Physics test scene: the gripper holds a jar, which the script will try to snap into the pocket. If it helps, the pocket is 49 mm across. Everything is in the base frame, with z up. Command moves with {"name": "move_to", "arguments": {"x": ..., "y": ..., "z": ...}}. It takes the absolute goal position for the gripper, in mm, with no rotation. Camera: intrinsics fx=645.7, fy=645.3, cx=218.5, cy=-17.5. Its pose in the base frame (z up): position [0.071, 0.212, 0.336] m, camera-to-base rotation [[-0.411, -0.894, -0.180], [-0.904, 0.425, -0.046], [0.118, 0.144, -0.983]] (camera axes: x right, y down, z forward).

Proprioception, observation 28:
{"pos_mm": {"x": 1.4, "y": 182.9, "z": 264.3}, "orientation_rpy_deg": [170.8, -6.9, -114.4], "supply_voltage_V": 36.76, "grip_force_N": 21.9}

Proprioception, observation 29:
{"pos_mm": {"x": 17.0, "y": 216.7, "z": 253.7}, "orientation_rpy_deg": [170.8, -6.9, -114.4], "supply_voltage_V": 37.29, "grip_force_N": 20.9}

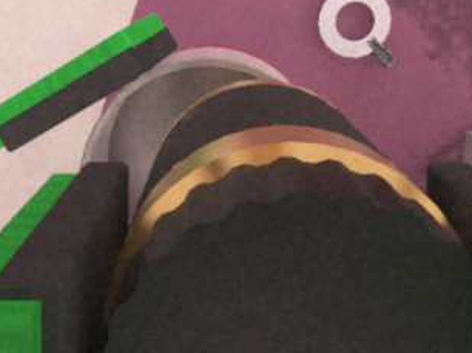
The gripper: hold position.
{"name": "move_to", "arguments": {"x": 17.0, "y": 216.7, "z": 253.7}}
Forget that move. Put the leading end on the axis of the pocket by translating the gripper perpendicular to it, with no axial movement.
{"name": "move_to", "arguments": {"x": 19.1, "y": 227.0, "z": 252.8}}
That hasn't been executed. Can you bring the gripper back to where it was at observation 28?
{"name": "move_to", "arguments": {"x": 1.4, "y": 182.9, "z": 264.3}}
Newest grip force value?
20.9 N
